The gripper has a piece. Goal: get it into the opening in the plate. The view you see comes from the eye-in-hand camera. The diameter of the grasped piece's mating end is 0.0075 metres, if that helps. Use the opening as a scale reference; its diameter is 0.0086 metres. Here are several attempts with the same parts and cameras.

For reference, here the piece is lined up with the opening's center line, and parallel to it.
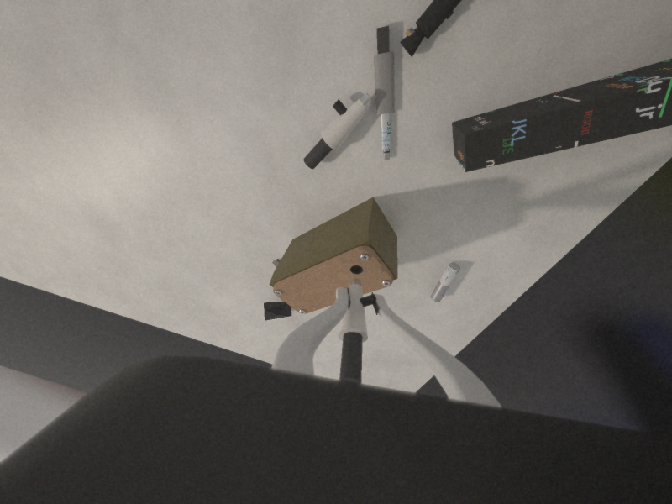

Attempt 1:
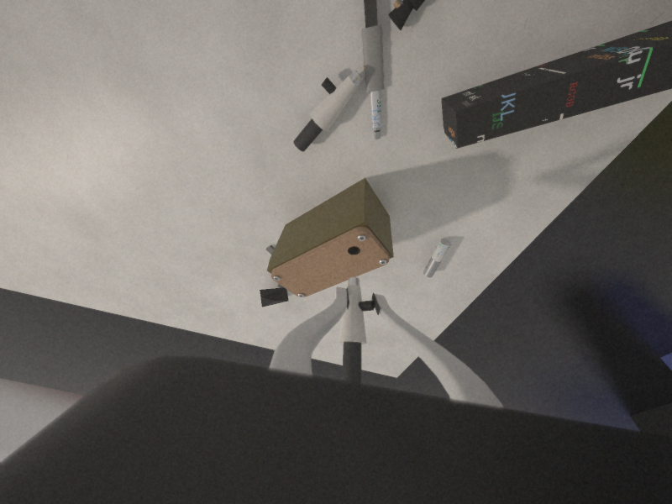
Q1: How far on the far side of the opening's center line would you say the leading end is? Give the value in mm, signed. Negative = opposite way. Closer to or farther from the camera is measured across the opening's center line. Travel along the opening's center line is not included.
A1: 2

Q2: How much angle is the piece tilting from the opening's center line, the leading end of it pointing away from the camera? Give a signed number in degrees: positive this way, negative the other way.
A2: -18
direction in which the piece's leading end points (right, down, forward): [0.05, -0.91, 0.42]

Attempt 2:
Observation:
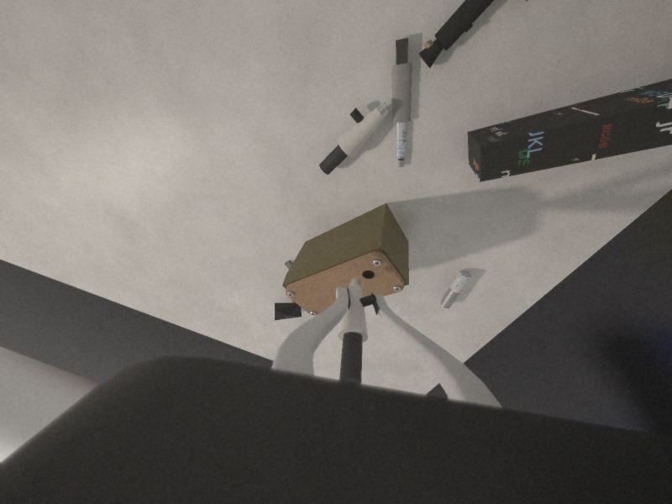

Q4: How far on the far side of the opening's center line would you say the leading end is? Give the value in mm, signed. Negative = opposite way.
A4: -5

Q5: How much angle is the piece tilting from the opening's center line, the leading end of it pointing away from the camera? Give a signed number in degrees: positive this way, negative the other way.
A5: 0
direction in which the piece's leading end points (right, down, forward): [0.10, -0.69, 0.72]

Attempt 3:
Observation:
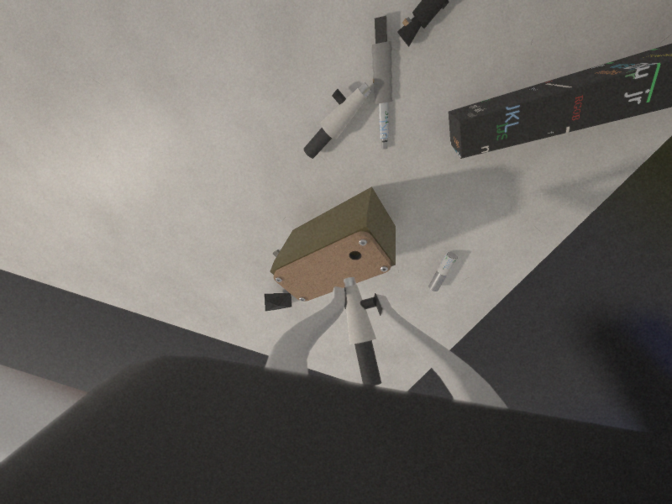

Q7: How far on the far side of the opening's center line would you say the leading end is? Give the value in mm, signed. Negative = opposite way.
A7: 0

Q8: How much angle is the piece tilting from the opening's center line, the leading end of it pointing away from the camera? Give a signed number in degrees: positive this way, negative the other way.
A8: -30
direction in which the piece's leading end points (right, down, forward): [-0.20, -0.94, 0.29]

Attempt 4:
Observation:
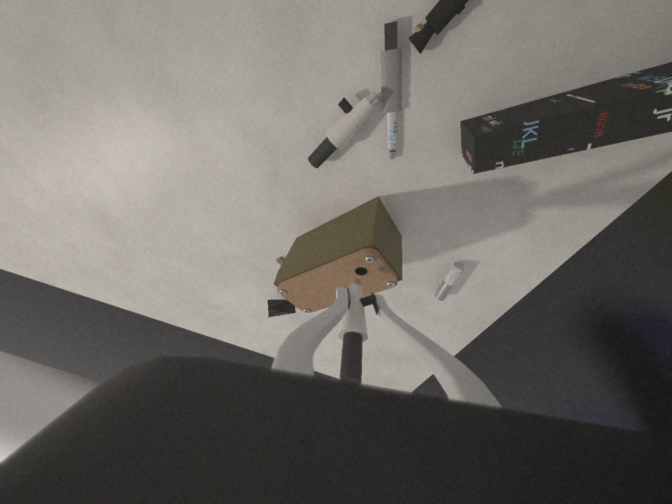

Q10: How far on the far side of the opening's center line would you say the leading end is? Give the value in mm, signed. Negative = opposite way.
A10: -1

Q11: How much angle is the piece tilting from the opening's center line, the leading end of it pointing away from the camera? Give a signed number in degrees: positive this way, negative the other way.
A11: 2
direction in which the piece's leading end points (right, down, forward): [0.10, -0.68, 0.72]

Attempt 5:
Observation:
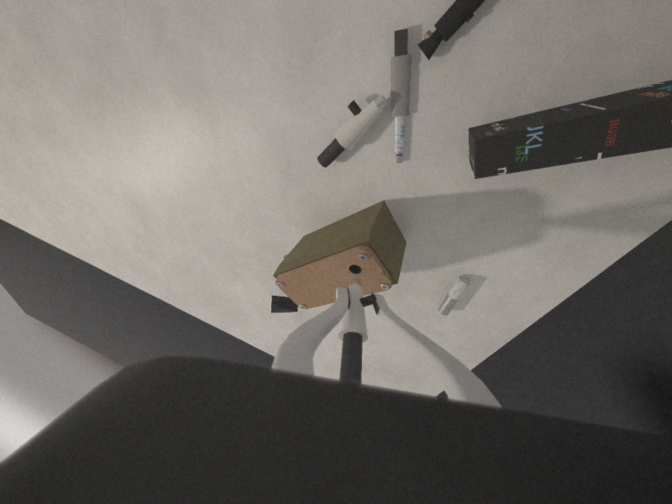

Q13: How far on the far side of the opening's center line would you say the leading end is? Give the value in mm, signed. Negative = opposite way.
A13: 1

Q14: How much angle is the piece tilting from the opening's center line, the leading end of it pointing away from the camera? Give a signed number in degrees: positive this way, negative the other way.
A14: 0
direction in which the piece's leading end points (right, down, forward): [0.10, -0.69, 0.72]

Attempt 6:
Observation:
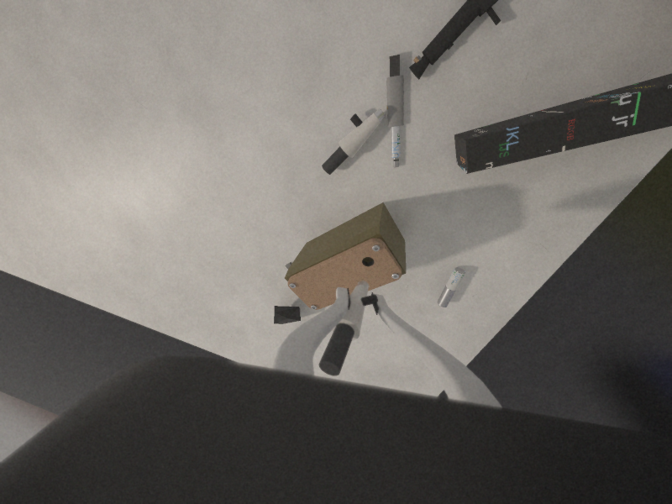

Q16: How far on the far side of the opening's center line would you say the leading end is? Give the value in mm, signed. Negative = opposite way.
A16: -1

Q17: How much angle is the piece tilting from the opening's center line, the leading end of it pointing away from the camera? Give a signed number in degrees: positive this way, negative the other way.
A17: 3
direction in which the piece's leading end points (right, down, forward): [0.34, -0.53, 0.78]

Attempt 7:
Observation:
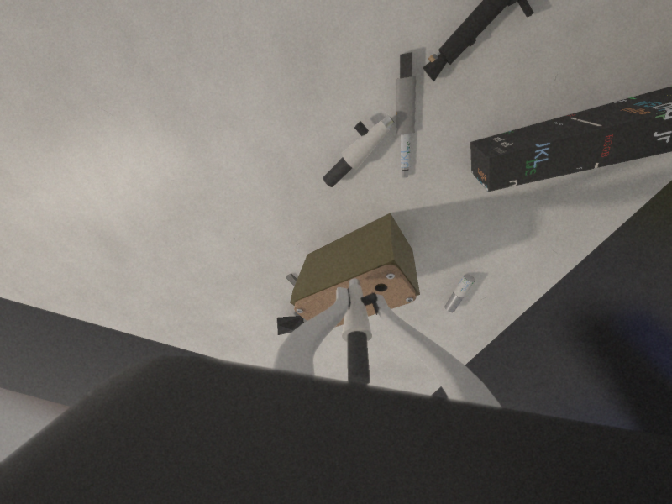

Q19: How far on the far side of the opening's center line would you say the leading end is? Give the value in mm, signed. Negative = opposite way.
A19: -12

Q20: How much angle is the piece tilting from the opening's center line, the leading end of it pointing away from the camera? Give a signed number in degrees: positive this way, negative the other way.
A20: 1
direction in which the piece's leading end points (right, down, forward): [0.02, -0.67, 0.74]
